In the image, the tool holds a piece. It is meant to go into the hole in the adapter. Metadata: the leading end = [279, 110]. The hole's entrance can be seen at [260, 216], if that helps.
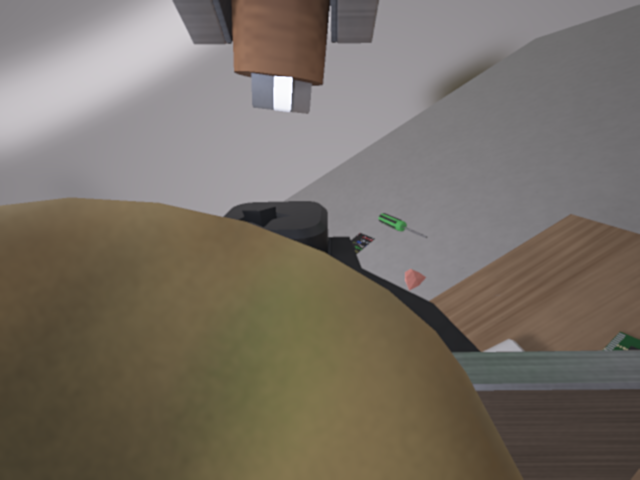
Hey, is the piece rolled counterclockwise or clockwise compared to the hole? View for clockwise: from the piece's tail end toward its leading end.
Counterclockwise

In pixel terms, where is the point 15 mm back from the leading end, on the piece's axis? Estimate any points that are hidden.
[281, 43]

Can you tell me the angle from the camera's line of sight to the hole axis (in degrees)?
70

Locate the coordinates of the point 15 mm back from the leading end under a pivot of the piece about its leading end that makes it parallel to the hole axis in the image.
[272, 42]

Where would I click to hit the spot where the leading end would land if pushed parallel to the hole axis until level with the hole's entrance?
[289, 213]

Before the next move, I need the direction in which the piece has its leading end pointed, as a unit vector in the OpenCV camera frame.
[-0.11, 0.90, 0.42]

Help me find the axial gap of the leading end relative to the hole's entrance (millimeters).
29.5

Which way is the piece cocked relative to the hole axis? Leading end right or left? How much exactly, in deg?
8° left

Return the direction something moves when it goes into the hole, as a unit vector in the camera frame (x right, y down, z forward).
[0.03, 0.90, 0.44]

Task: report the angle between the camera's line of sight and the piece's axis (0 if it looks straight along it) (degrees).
89
